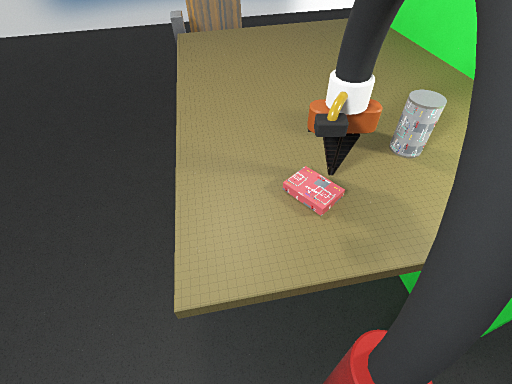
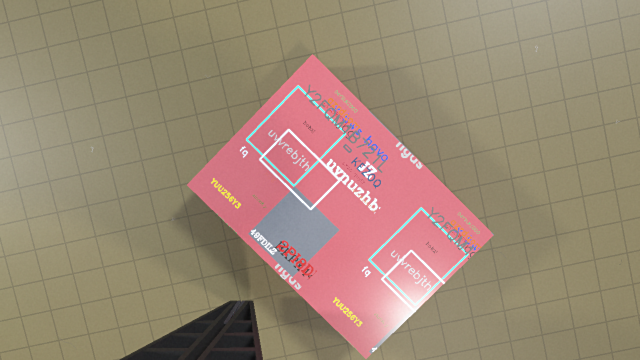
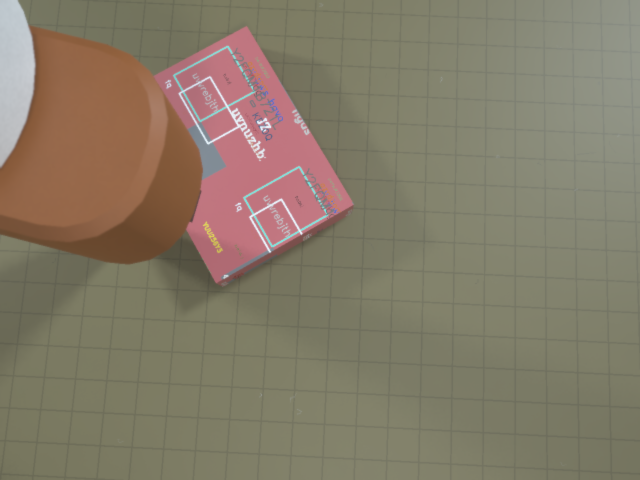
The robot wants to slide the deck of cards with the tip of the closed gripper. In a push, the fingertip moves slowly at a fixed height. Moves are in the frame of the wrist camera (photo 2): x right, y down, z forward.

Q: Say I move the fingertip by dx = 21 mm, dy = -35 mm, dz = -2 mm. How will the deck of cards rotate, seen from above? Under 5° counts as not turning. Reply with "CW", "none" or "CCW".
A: CW
